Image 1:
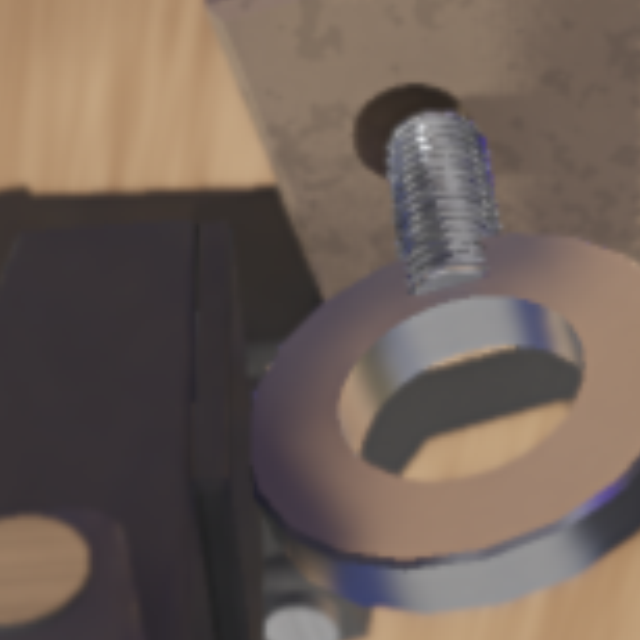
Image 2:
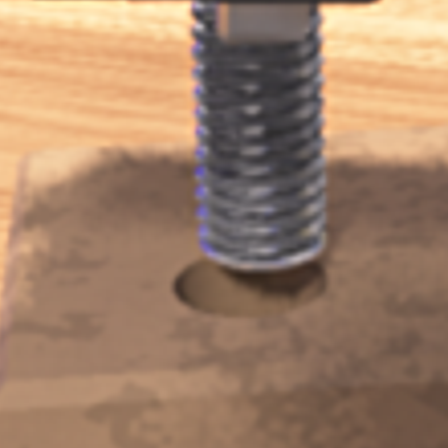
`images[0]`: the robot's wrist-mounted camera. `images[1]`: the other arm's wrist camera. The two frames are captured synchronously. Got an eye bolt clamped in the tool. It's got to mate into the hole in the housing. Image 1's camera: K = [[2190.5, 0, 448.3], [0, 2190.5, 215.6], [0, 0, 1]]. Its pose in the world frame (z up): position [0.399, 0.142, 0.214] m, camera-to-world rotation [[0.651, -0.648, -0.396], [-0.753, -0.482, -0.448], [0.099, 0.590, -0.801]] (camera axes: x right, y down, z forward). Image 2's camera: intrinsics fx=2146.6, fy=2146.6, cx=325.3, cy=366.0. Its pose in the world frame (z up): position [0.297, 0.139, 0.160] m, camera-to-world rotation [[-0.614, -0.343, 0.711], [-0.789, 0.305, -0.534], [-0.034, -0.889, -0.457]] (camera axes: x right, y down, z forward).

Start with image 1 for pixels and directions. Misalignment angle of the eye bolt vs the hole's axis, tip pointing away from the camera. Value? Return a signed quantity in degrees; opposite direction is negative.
-1
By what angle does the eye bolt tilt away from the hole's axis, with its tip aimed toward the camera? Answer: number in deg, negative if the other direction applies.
1
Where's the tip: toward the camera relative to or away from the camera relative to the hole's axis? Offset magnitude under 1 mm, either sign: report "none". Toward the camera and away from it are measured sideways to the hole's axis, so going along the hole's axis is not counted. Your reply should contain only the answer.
none
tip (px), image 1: (436,150)
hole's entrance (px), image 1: (412,134)
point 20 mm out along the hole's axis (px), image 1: (443,405)
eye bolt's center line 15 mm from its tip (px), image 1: (463,354)
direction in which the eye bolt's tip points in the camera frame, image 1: [-0.08, -0.61, 0.79]
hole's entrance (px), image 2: (250,282)
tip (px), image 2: (263,244)
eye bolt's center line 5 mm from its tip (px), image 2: (259,122)
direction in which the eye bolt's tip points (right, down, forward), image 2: [0.01, 0.88, 0.48]
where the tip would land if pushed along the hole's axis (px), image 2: (264,269)
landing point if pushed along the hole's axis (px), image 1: (435,138)
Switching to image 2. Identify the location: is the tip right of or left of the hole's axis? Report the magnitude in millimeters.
0.5 mm right
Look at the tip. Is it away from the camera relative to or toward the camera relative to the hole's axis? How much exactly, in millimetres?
1.0 mm away
